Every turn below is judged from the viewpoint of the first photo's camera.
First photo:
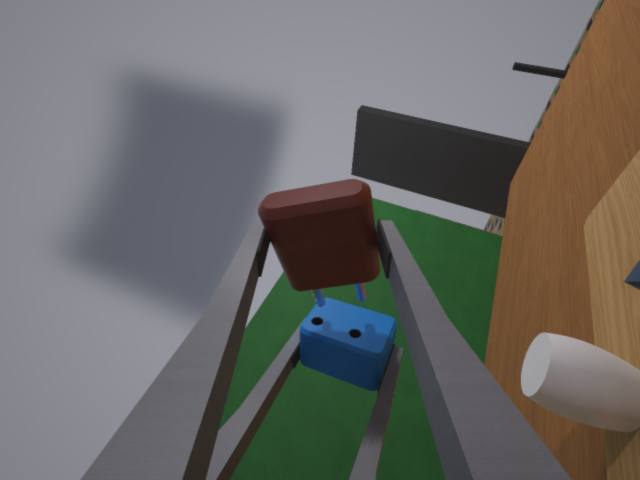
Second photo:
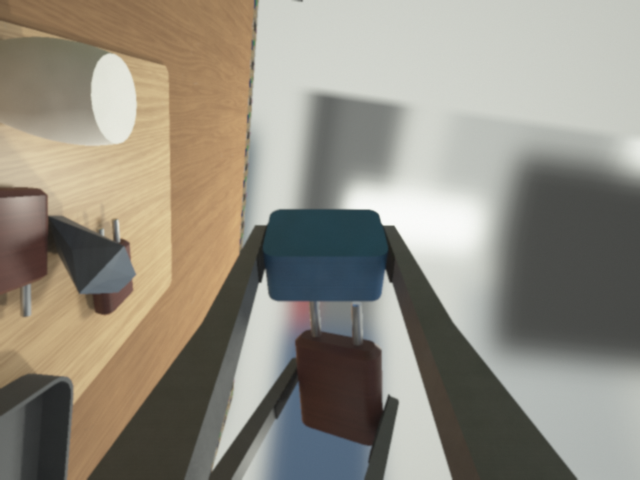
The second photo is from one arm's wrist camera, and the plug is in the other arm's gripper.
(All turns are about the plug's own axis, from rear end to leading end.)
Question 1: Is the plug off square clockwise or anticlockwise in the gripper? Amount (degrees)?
2° anticlockwise
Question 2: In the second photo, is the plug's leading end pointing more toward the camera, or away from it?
Toward
